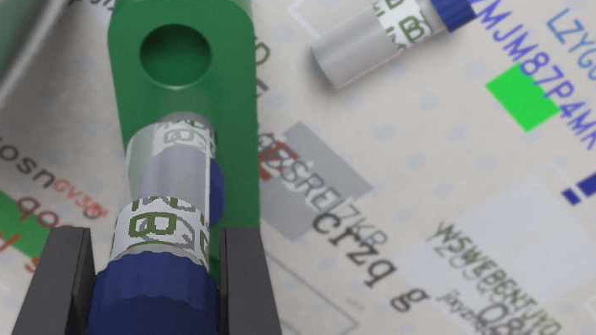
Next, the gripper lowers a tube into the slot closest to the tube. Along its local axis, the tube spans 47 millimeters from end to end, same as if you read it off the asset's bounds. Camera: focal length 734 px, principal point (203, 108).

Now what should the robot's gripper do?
Move the tube 1.1 mm away from the camera. Then push it straight in.
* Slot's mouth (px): (175, 57)
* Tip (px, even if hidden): (168, 152)
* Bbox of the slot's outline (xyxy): [139, 25, 211, 87]
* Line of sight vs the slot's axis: 30°
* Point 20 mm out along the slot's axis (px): (172, 100)
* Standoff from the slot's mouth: 41.7 mm
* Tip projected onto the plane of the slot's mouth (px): (175, 53)
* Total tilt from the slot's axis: 2°
